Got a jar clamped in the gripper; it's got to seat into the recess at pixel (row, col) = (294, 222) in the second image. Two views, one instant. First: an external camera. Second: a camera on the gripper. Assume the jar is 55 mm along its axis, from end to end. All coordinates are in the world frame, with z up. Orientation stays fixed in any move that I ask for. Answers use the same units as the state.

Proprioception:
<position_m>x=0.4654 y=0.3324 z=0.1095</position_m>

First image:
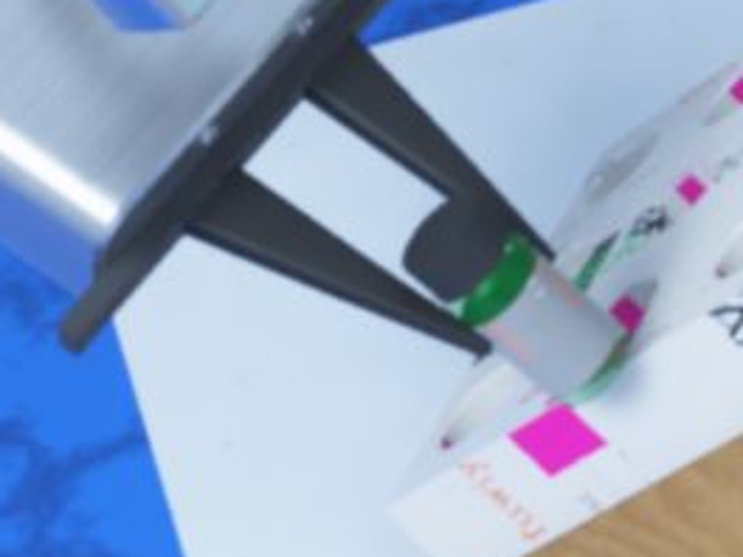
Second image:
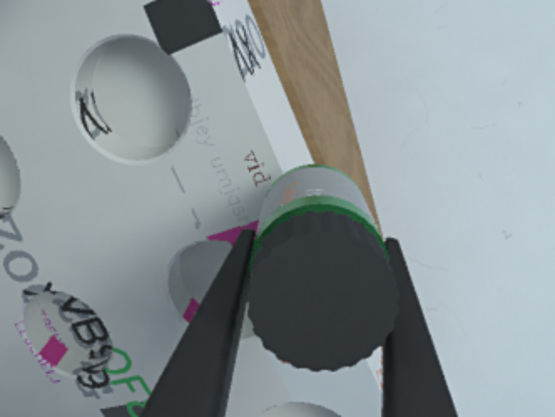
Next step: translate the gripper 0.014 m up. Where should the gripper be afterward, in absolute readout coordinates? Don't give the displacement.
x=0.4654 y=0.3324 z=0.1235
